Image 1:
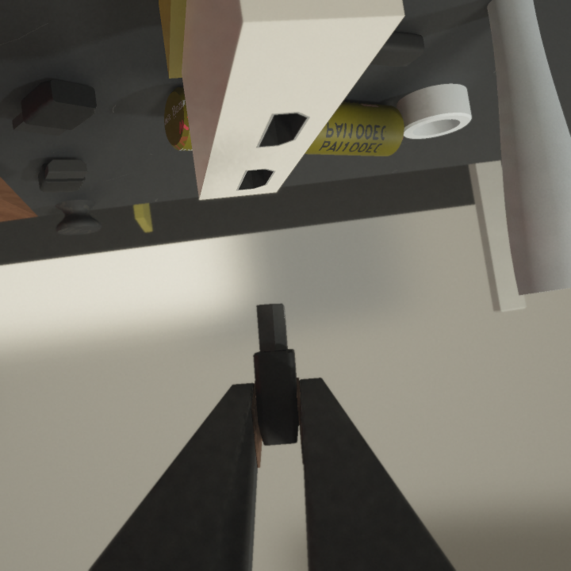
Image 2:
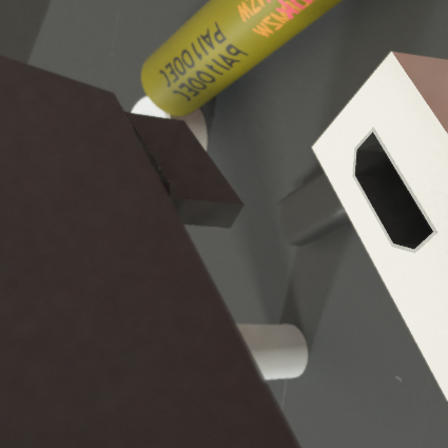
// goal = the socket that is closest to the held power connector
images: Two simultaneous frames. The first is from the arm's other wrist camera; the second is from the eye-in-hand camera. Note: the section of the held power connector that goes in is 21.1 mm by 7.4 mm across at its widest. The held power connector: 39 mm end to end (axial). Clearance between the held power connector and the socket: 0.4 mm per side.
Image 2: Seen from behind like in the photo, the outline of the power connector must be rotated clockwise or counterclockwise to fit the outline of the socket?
clockwise
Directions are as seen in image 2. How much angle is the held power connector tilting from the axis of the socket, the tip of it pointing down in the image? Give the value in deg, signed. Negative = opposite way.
+2.7
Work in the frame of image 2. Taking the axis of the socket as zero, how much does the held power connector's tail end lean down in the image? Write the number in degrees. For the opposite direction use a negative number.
-2.7
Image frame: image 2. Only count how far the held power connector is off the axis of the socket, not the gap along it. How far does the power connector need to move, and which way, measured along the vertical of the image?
1 mm toward the bottom
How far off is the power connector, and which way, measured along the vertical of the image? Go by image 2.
1 mm toward the top
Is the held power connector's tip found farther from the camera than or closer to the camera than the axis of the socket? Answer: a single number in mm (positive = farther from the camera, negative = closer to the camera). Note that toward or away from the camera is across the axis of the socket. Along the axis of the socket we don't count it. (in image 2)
-1
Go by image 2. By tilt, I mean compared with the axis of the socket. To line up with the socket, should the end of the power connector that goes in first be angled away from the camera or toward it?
toward
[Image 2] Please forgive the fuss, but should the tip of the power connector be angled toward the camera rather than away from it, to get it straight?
Yes
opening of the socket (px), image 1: (255, 179)
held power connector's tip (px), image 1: (271, 305)
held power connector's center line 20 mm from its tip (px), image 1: (276, 373)
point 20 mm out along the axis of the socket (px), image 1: (265, 245)
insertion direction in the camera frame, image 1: [-0.15, -0.99, 0.07]
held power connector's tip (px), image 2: (203, 179)
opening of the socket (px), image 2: (387, 194)
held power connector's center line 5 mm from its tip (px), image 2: (176, 176)
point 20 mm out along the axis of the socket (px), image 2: (294, 188)
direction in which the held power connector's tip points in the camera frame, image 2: [0.89, 0.12, 0.45]
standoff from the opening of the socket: 38 mm
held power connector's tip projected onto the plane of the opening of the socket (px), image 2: (389, 190)
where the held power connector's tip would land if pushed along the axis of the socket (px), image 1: (253, 180)
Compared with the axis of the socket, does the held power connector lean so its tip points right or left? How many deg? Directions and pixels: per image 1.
3.9 degrees right
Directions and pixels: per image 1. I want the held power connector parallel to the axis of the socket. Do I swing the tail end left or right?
right
